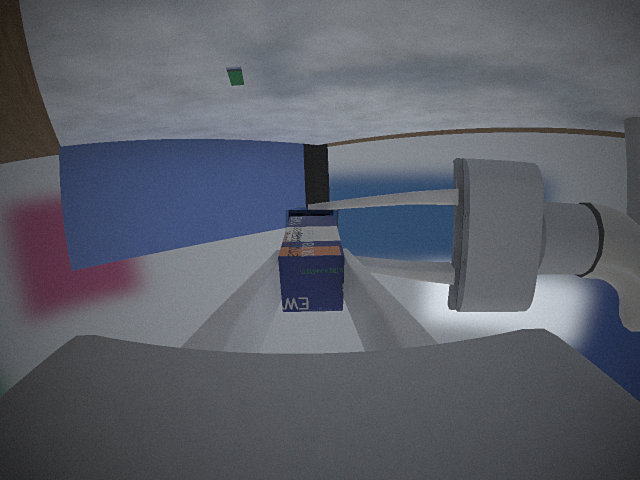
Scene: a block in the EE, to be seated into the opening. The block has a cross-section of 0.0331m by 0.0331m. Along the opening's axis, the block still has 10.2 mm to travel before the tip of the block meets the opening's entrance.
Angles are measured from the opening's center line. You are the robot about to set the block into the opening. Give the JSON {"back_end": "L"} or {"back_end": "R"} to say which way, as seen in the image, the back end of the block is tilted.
{"back_end": "R"}

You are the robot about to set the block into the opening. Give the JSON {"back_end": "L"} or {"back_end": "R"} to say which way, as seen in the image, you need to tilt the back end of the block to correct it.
{"back_end": "L"}

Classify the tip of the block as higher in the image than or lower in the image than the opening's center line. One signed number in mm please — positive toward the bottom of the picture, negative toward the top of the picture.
0.4

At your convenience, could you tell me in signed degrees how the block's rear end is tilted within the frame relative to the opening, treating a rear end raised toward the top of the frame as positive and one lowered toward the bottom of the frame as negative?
-11°

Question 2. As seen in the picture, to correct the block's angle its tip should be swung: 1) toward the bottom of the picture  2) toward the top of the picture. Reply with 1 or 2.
1

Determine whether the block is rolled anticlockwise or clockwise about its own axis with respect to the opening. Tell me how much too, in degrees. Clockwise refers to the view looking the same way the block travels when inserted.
0 degrees

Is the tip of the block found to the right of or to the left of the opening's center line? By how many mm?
4.5 mm right

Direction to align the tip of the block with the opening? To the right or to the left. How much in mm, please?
4.5 mm left

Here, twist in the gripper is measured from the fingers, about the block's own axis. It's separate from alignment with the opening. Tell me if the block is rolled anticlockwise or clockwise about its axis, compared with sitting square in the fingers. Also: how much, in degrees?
0 degrees
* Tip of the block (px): (312, 236)
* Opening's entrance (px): (309, 234)
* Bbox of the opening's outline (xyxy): [288, 213, 330, 255]
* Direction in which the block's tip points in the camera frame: [-0.02, -0.35, 0.94]
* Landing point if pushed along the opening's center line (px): (314, 235)
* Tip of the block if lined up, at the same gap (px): (306, 236)
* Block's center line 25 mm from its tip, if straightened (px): (306, 242)
